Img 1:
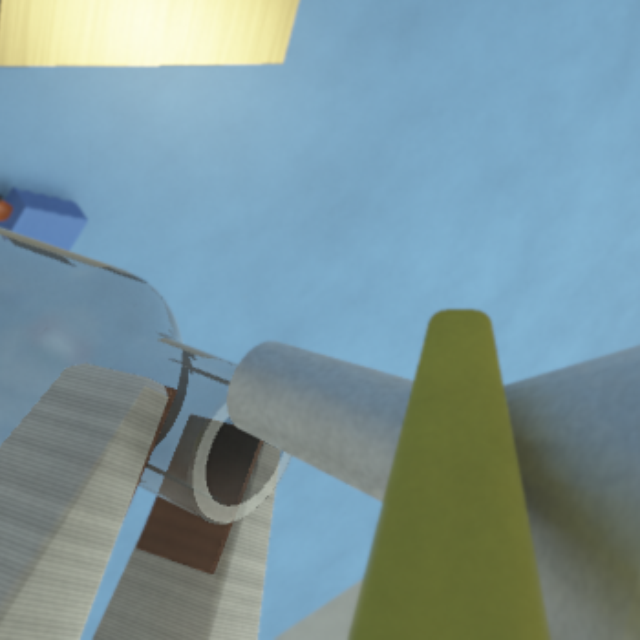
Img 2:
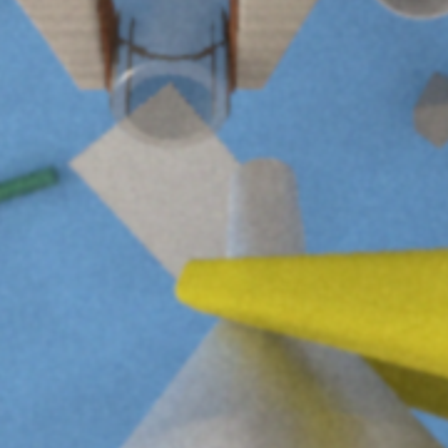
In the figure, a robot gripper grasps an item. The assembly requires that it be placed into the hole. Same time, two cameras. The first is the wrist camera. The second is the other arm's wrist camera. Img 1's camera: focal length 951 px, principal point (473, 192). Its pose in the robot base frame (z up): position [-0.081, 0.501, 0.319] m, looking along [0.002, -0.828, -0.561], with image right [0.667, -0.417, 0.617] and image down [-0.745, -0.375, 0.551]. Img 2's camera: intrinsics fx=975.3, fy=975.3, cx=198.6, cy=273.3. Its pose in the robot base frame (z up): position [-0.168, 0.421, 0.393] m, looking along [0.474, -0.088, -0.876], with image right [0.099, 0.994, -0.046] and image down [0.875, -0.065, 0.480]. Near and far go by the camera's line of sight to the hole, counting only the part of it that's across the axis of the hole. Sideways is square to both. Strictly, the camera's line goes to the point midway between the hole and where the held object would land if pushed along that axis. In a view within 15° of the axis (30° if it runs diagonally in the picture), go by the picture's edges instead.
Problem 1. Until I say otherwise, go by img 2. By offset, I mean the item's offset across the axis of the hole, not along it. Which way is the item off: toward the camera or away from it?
Away from the camera, 7 mm.
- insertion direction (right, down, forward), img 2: [0.00, -0.81, 0.59]
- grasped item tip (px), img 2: (263, 180)
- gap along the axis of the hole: 8 mm
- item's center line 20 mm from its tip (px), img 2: (268, 290)
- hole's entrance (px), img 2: (170, 108)
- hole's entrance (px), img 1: (248, 450)
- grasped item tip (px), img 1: (261, 385)
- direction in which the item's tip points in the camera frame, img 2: [0.00, -0.80, 0.59]
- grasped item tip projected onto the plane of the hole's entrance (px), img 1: (205, 363)
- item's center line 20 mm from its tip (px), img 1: (414, 445)
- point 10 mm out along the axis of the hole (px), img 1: (311, 478)

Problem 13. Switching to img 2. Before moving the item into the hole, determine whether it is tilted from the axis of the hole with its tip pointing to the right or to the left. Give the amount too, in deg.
0 deg

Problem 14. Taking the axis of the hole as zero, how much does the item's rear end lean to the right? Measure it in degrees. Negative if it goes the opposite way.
0
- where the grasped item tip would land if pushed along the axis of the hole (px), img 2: (260, 138)

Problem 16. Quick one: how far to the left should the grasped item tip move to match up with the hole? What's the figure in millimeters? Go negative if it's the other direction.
14

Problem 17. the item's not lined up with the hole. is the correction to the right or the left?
to the left

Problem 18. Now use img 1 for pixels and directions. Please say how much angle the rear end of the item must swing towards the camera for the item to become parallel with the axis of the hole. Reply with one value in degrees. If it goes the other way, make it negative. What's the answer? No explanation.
0
